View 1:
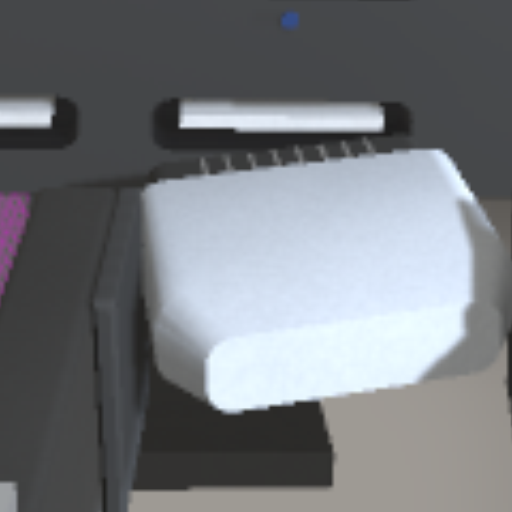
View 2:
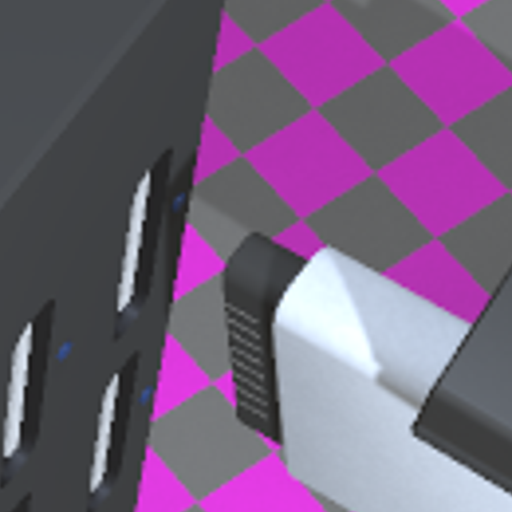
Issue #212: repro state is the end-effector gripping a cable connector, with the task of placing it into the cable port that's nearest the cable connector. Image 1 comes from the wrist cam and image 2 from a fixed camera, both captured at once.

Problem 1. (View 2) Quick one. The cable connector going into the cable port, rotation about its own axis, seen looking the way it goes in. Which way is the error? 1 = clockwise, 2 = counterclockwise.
2

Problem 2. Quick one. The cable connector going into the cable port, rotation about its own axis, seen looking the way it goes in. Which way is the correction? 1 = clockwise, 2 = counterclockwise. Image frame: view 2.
1

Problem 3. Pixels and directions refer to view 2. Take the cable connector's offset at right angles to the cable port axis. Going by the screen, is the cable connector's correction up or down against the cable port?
The correction is up on the screen.

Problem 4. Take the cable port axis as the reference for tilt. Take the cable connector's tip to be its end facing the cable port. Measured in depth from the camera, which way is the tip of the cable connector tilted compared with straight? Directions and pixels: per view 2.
Away from the camera

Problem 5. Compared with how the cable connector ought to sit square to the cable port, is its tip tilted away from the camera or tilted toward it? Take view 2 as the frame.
Away from the camera
